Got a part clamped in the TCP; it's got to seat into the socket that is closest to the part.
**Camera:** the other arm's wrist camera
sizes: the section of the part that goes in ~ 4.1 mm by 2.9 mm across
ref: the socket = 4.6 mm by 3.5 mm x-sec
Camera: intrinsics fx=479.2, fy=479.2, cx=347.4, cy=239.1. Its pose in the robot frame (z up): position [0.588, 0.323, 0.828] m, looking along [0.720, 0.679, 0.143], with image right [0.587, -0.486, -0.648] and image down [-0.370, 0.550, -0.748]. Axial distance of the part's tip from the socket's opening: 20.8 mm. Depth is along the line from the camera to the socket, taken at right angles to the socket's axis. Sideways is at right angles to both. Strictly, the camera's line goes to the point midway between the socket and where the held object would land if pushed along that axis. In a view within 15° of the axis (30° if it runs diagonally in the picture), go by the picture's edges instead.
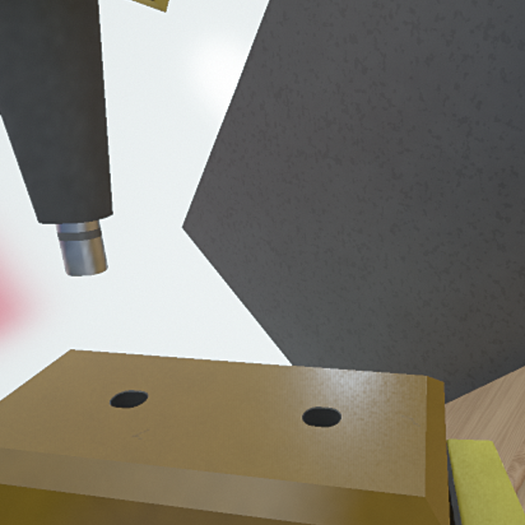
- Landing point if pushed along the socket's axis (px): (121, 439)

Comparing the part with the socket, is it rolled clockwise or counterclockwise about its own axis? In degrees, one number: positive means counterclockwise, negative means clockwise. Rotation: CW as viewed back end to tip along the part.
7

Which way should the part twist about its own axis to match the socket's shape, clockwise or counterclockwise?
Clockwise
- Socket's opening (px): (129, 398)
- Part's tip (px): (87, 271)

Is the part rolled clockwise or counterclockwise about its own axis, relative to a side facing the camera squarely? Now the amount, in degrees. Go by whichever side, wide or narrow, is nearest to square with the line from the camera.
Clockwise, 33°

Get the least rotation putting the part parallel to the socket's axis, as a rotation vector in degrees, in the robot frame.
[2, 0, -1]

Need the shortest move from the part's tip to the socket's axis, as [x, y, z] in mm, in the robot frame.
[4.6, 4.8, 4.3]
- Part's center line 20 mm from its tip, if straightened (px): (46, 64)

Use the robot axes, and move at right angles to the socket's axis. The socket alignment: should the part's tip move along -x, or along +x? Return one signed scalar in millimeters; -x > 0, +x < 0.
-5

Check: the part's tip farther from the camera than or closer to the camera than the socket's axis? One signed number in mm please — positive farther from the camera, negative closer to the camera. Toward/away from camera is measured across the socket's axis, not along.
-8

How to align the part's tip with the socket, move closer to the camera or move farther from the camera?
Farther

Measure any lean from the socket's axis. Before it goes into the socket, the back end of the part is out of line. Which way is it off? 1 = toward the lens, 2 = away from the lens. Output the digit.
2
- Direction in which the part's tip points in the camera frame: [0.04, 0.96, 0.28]
